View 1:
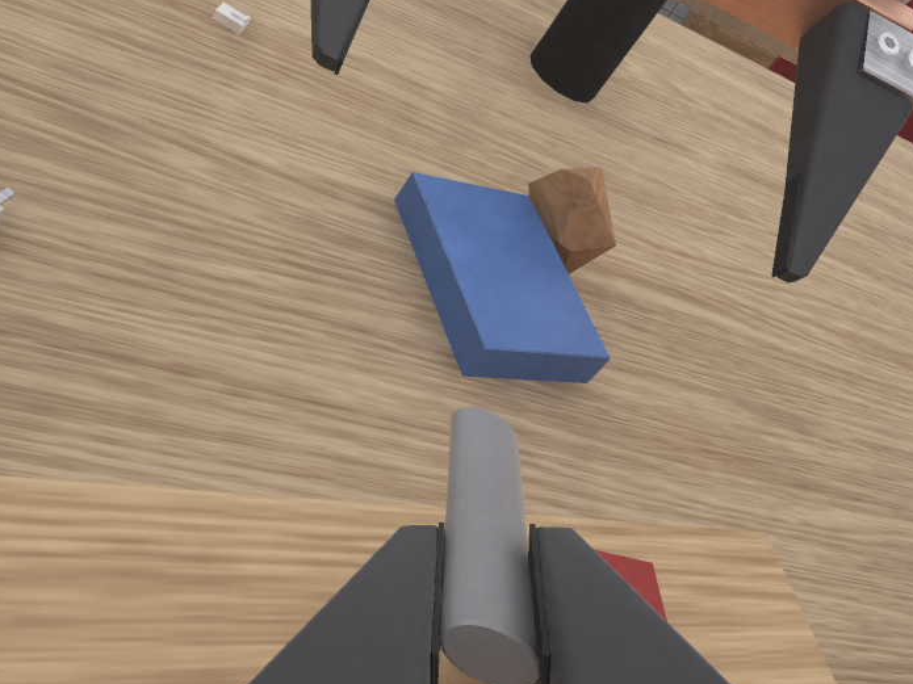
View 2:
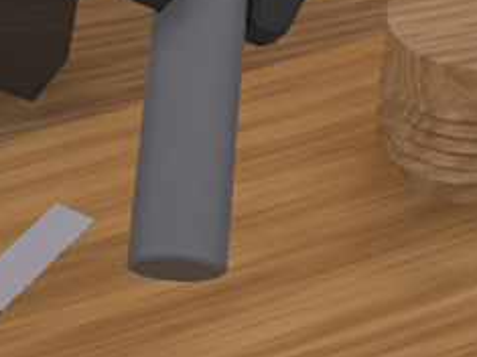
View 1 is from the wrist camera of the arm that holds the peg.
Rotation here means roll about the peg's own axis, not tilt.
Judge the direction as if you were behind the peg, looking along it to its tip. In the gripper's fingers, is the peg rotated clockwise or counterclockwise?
Clockwise
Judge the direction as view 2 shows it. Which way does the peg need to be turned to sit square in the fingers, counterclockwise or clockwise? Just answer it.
Clockwise
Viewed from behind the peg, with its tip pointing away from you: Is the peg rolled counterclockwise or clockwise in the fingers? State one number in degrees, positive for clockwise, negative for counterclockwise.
32
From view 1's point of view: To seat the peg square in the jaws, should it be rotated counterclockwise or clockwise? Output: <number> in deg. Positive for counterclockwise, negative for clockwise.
32
